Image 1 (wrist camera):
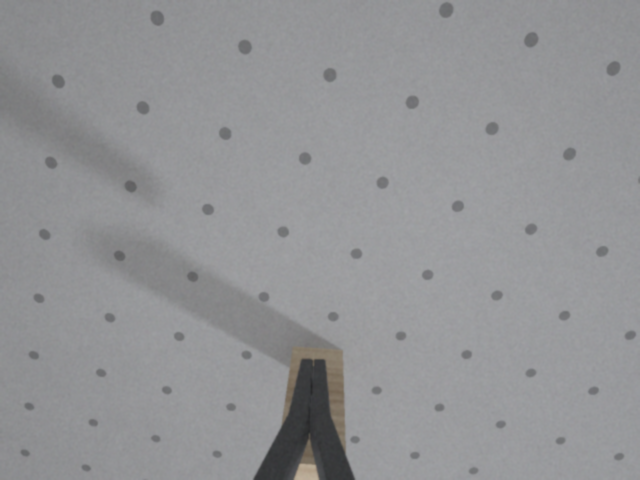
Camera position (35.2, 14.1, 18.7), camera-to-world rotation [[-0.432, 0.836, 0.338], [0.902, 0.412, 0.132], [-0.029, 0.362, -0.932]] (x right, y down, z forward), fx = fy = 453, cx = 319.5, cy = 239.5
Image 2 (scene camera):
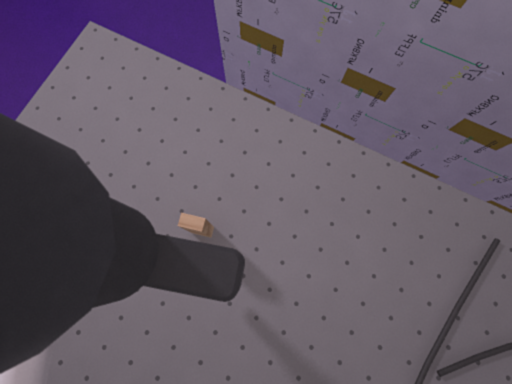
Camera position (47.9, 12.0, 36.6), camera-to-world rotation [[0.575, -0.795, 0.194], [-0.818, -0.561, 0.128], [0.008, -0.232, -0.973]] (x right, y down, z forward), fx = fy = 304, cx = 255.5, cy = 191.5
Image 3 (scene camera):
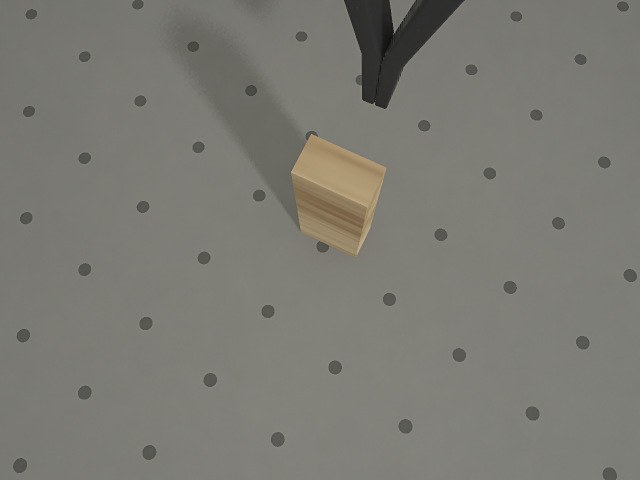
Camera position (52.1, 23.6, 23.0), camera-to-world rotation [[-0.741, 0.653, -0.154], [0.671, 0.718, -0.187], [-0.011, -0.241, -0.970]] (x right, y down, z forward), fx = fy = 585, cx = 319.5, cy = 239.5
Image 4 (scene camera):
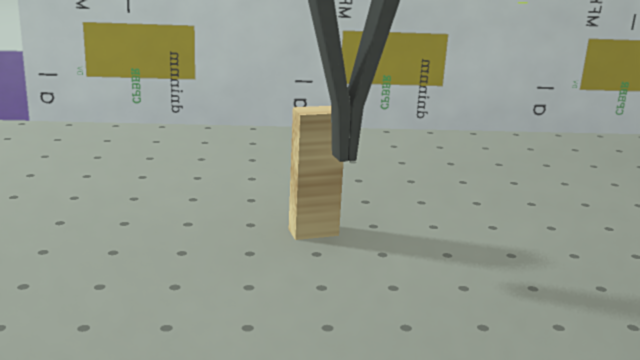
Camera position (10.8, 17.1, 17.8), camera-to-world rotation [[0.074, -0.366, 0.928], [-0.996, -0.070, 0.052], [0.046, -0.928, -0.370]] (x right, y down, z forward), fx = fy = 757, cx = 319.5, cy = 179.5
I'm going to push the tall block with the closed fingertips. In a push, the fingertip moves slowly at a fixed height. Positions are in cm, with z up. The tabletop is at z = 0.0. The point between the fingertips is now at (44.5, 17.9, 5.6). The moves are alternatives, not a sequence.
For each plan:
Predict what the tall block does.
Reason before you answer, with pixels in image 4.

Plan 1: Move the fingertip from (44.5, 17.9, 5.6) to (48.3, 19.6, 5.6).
Center of mass: (316, 173)
Path: (344, 157) to (314, 130)
The push is 5.6 cm up, and the edge of the base is 0.7 cm past the center of mass.
Tipping takes table friction over about 0.1, and most tables have more.
Answer: It starts to tip over.

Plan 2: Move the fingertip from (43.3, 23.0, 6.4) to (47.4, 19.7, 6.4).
Center of mass: (316, 173)
Path: (232, 143) to (312, 121)
The push is 6.4 cm up, and the edge of the base is 1.4 cm past the center of mass.
Tipping takes table friction over about 0.2, and most tables have more.
Answer: It starts to tip over.
